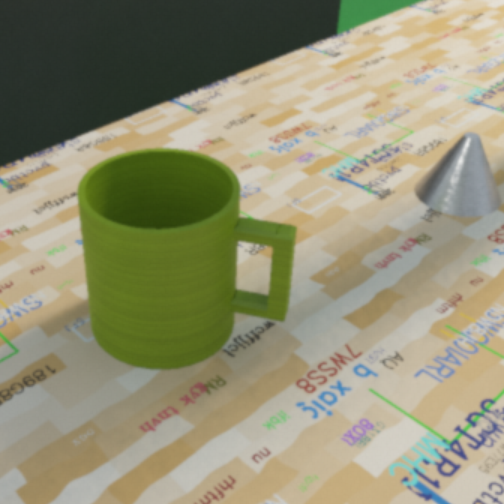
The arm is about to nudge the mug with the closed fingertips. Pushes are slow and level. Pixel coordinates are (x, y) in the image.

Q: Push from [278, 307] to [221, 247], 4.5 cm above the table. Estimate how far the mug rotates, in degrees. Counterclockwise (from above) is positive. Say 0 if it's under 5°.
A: 35
